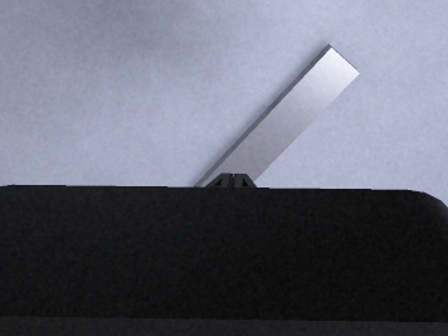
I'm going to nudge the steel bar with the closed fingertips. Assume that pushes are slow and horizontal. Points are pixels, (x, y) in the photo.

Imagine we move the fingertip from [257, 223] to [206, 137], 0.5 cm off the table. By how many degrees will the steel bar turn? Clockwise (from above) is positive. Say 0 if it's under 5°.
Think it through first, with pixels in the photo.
In the photo, it goes mostly up.
The center of mass is at [265, 139].
The push's line passes left of the center of mass.
Pushing up, left of the center of mass, turns it clockwise.
Answer: 33
